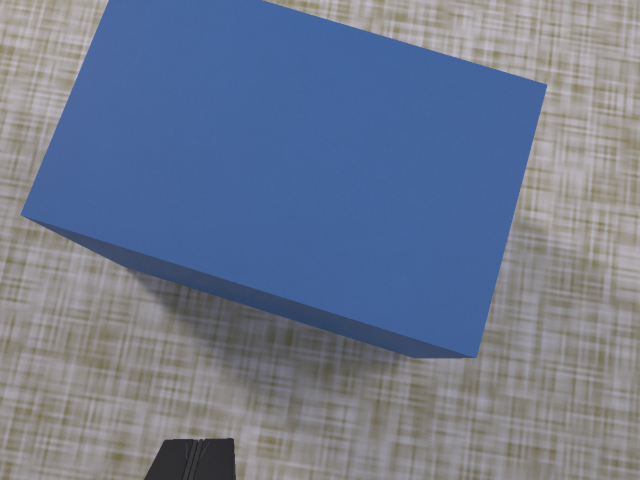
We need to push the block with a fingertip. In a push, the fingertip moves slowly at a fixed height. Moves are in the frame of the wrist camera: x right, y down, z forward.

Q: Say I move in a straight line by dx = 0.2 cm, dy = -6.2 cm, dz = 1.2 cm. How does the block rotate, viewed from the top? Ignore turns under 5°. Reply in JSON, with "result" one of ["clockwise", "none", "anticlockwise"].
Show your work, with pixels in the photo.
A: The push goes from (200, 467) to (216, 214).
In the photo, it goes mostly up.
The center of mass is at (294, 193).
The push's line passes left of the center of mass.
Pushing up, left of the center of mass, turns it clockwise.
Answer: {"result": "clockwise"}
